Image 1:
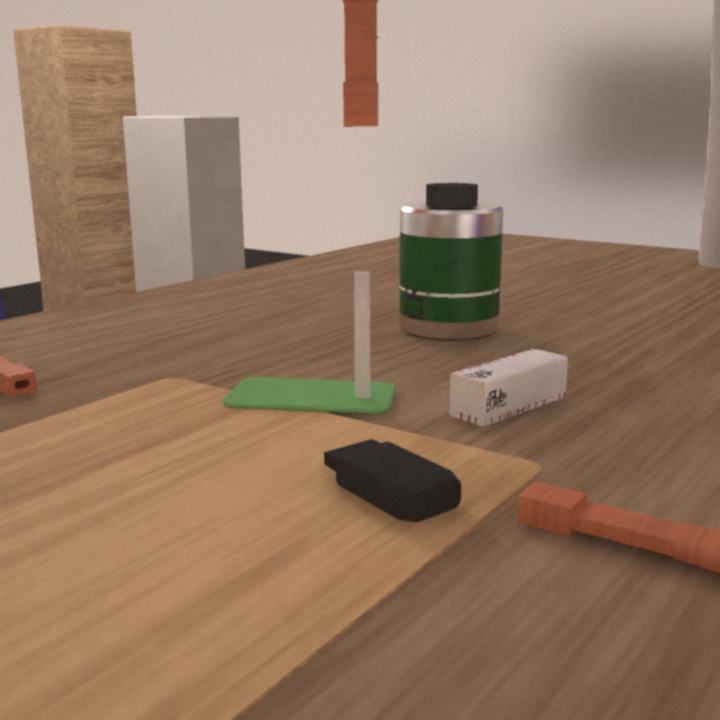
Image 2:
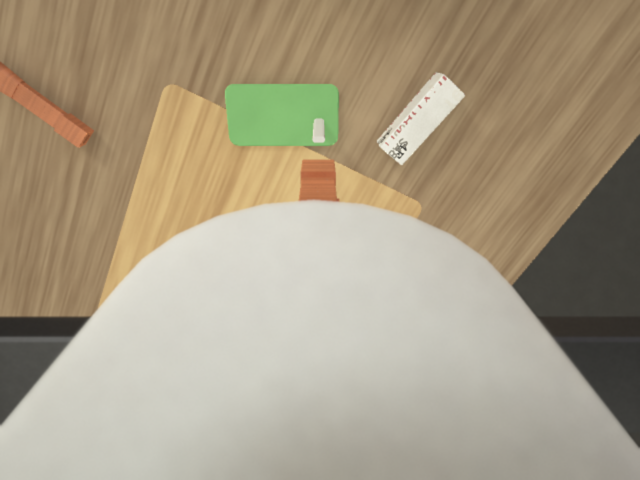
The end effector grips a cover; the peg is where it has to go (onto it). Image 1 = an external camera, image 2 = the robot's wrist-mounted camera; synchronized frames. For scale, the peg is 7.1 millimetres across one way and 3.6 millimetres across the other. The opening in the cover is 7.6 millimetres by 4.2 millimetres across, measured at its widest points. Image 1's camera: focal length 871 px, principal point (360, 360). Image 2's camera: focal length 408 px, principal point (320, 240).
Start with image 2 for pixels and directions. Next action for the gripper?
It's lined up and straight, so guide it straight on.
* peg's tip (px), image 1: (361, 272)
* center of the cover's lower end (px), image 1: (361, 126)
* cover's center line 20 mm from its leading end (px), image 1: (360, 77)
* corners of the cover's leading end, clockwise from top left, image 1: (343, 126), (347, 126), (378, 126), (375, 126)
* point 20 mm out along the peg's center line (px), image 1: (361, 227)
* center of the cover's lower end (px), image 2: (318, 171)
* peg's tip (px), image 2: (318, 139)
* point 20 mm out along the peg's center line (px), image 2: (318, 147)
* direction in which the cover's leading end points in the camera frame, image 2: [0.00, -0.44, 0.90]
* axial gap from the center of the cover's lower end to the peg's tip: 62.7 mm
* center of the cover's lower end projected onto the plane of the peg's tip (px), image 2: (318, 139)
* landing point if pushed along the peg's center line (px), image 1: (361, 272)
